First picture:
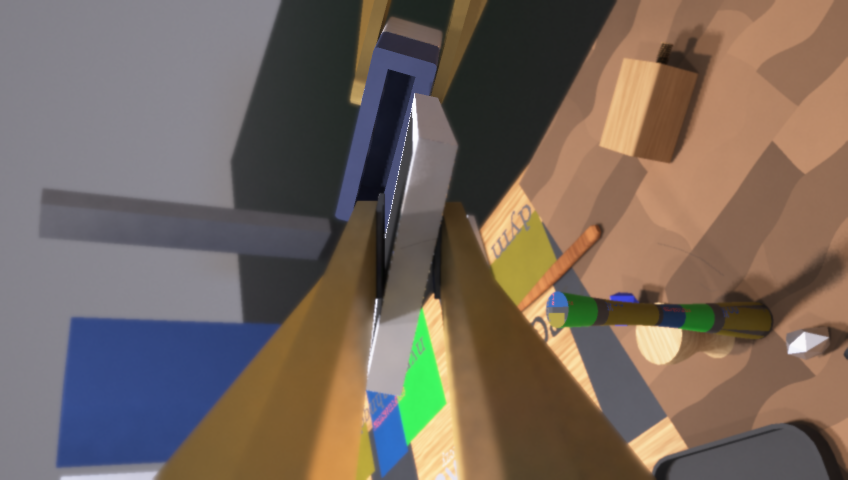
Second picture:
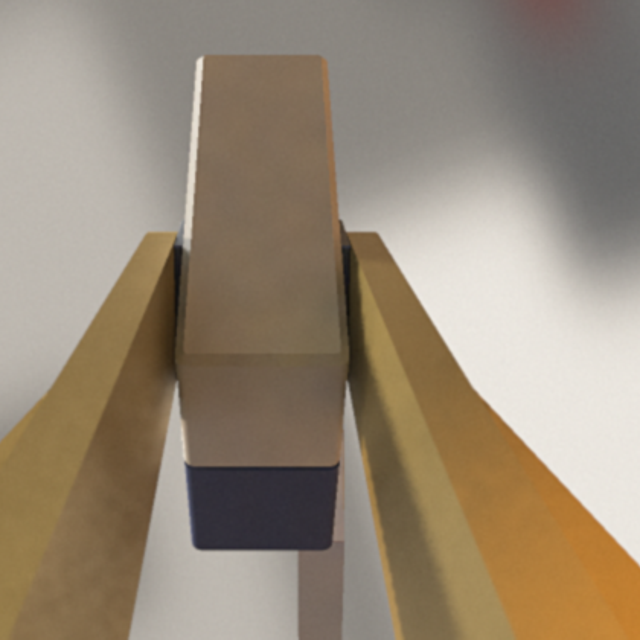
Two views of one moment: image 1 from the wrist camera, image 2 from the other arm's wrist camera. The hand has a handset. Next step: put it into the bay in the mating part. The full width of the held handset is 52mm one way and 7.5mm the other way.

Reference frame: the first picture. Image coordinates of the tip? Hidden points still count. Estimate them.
(409, 174)

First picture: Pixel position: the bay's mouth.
(382, 146)

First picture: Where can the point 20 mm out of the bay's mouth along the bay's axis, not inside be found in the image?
(375, 170)

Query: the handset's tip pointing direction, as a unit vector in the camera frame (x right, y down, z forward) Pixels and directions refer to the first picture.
[-0.02, -0.29, 0.96]

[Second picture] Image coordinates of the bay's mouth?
(262, 379)

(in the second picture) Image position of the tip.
(323, 438)

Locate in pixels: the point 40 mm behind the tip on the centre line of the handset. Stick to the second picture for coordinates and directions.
(321, 594)

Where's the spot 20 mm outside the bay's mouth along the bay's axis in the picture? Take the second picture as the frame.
(262, 448)

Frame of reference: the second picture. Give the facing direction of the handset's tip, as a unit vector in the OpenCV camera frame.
[-0.02, -0.86, -0.51]

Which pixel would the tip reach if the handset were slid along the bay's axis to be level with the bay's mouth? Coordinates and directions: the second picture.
(327, 380)

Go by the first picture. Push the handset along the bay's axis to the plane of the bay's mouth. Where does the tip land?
(413, 154)

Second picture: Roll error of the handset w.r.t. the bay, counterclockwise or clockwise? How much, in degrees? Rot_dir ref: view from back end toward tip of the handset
counterclockwise, 3 degrees

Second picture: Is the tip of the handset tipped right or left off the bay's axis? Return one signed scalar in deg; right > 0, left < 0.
-2

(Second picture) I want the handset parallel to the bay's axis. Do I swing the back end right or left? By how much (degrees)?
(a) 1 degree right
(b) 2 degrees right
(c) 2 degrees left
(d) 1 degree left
c

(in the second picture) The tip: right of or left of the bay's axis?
right

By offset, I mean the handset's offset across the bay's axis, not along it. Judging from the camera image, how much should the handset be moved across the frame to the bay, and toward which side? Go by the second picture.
11 mm toward the left

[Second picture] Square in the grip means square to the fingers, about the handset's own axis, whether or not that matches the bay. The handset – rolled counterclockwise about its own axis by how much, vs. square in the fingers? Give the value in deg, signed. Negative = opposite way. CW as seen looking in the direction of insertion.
-11

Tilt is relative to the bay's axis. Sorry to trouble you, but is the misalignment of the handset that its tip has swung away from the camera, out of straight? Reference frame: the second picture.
Yes

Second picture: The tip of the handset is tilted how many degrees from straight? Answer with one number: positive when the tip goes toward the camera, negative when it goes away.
-15°

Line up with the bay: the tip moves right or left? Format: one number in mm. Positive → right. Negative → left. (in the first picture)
-11

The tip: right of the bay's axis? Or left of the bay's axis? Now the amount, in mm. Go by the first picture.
right, 11 mm
